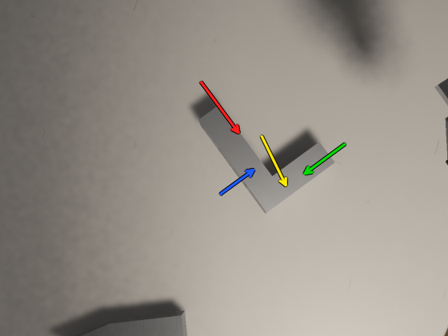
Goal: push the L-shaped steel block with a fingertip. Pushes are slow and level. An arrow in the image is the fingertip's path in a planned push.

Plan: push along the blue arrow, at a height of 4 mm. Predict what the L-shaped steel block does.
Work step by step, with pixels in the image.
The push goes from [220, 193] to [253, 170].
In the image, it goes mostly right.
The center of mass is at [262, 163].
The push's line passes through the center of mass.
Pushing right, through the center of mass, slides it with almost no turn.
Answer: It slides along with almost no turn.
